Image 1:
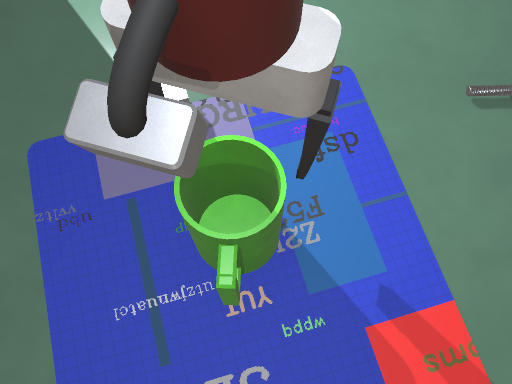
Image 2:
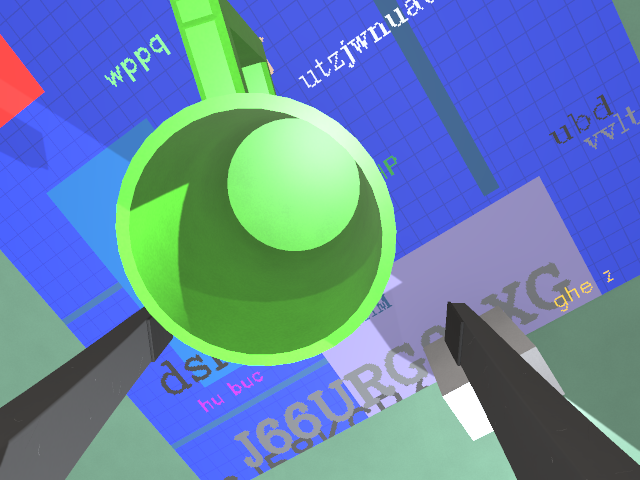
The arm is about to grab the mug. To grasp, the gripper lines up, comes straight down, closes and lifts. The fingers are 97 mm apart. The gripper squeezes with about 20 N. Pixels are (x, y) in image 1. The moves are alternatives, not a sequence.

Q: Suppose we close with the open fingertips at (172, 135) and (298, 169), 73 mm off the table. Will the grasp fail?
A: Yes.

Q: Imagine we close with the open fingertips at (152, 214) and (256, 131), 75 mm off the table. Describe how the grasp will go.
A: It slips out as the fingers close.

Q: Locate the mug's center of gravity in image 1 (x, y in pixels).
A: (234, 222)

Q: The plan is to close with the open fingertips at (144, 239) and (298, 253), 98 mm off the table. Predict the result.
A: It slips out as the fingers close.

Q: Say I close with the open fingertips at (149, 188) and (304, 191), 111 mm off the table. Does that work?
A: No.

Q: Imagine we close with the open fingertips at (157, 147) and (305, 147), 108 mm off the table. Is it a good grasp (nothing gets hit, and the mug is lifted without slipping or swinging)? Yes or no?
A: No
